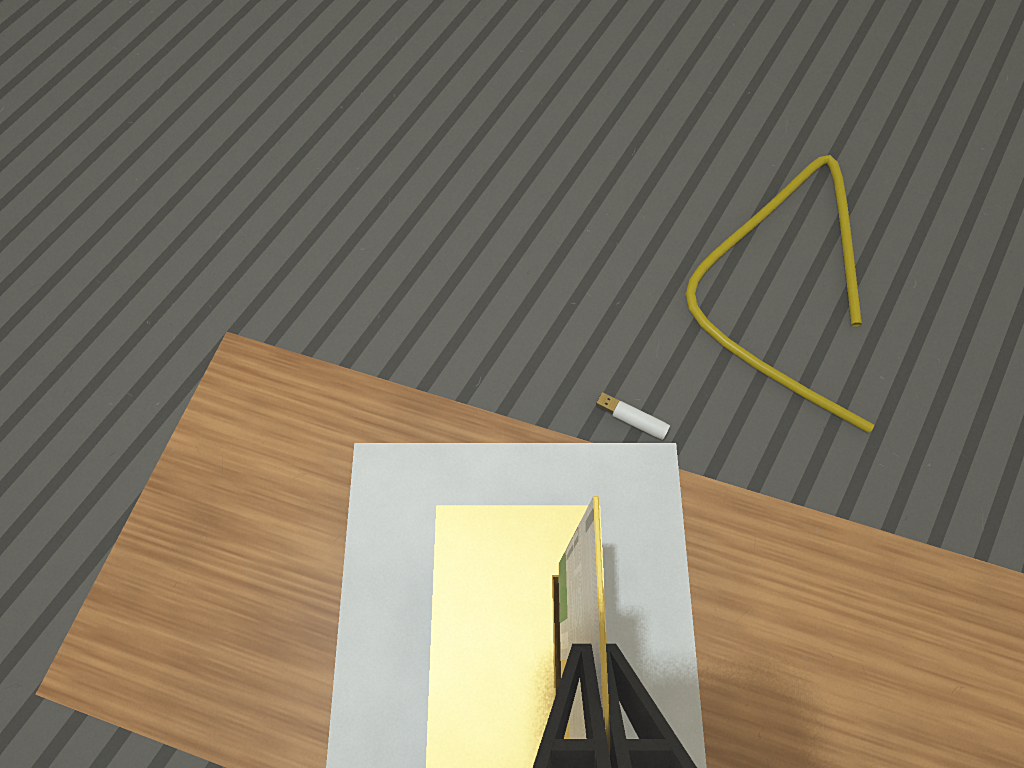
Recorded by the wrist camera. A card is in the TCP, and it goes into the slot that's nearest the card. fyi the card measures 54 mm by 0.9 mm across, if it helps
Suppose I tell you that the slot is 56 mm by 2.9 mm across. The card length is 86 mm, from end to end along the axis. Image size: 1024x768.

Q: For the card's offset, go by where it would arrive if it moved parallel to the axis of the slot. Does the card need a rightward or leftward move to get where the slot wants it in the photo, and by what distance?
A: Rightward, 2.4 mm

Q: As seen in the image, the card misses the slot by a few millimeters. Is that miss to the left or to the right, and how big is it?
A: To the left, 2.4 mm
